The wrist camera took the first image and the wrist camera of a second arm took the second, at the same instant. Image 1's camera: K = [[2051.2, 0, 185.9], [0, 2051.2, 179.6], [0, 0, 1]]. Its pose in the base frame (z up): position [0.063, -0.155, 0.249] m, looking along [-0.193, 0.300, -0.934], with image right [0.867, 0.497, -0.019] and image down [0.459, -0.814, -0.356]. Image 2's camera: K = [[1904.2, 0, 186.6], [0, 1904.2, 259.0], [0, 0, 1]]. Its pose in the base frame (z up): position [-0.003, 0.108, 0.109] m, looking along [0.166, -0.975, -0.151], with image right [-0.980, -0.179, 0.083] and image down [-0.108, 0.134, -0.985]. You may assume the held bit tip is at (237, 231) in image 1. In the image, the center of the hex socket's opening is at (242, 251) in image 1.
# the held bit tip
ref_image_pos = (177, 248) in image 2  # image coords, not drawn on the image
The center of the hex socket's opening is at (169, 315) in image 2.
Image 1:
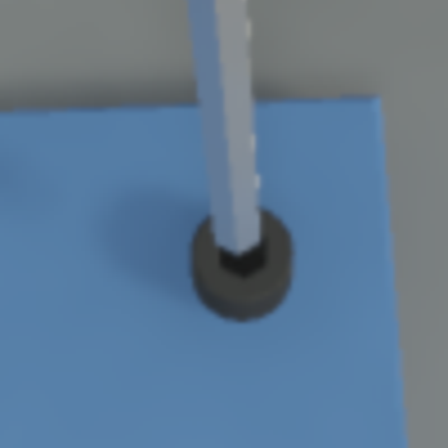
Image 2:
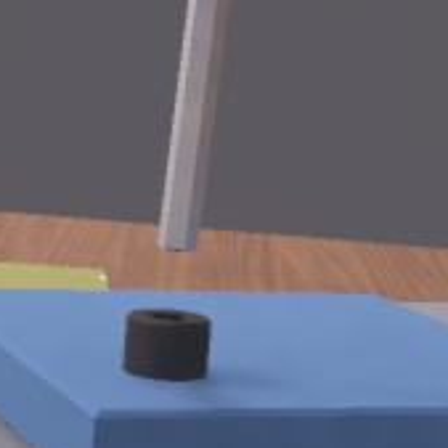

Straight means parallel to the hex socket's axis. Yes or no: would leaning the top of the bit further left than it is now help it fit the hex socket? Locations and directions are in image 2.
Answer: yes
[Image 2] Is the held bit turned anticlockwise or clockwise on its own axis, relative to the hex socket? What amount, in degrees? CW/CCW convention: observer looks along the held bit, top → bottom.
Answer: Clockwise, 2°
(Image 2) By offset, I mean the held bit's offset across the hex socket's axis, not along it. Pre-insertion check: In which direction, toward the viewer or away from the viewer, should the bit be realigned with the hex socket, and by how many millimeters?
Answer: Toward the viewer, 1 mm
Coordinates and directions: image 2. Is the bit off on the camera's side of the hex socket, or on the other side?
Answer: the other side
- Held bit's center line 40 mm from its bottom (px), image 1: (219, 26)
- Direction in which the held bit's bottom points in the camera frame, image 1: [0.05, 0.39, 0.92]
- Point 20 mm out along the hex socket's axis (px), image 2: (183, 140)
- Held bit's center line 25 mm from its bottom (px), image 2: (205, 28)
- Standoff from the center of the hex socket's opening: 8 mm
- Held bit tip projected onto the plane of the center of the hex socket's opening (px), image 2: (171, 314)
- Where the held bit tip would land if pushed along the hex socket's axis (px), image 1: (236, 259)
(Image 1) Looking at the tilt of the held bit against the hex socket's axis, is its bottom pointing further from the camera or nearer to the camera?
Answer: Nearer
